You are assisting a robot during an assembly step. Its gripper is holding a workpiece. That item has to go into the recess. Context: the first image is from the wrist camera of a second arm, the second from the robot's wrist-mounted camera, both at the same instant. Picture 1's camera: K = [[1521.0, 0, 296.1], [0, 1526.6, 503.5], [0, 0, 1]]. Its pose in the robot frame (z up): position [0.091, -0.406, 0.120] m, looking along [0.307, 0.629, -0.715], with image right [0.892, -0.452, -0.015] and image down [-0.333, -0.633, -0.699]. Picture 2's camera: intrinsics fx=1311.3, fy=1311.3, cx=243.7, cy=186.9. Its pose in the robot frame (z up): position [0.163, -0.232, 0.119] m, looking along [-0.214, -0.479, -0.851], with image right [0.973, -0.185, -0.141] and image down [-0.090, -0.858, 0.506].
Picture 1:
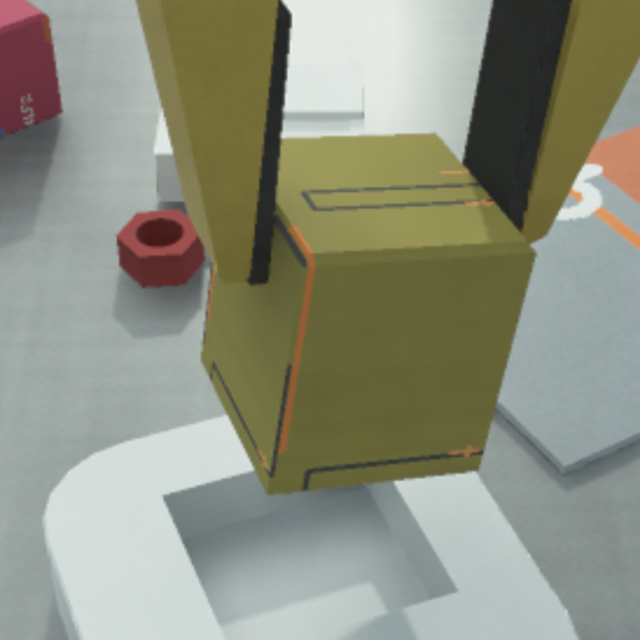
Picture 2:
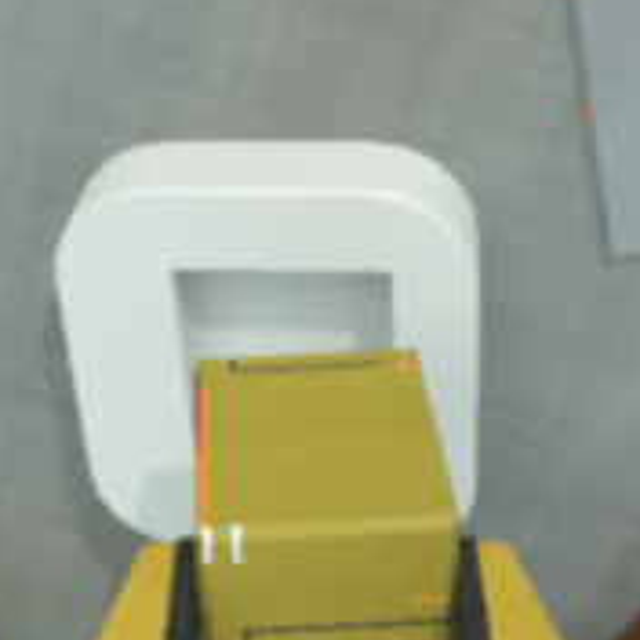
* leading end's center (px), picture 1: (334,420)
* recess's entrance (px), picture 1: (305,541)
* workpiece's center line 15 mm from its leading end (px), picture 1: (360,281)
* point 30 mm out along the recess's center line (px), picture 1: (301,297)
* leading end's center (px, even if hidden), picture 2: (307,437)
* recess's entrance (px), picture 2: (286,359)
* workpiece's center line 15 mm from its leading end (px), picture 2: (320,547)
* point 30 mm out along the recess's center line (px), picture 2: (247,574)
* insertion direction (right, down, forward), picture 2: [0.14, -0.51, 0.85]
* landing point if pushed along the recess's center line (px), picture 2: (320,349)
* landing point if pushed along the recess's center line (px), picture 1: (334,522)
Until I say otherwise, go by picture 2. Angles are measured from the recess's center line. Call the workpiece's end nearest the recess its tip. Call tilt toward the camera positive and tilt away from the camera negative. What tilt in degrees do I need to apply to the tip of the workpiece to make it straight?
+5°
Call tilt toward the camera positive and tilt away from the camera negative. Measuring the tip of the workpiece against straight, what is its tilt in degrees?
-5°
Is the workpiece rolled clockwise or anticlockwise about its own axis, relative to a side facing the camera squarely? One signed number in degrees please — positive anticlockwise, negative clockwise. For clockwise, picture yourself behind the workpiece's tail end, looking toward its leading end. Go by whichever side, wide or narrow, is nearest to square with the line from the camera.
-4
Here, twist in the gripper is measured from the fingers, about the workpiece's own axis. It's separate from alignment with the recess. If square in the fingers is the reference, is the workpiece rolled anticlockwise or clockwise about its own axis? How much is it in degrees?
0°
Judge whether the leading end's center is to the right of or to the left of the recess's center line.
right
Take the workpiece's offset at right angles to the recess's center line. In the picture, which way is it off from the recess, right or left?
right
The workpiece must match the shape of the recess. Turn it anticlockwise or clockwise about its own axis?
anticlockwise
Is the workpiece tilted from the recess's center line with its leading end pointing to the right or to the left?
left
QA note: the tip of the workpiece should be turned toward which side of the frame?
Right
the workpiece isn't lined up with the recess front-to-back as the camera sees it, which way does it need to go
back, away from the camera
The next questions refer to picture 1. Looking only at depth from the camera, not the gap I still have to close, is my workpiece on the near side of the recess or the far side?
It's on the far side.
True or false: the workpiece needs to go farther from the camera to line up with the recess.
False
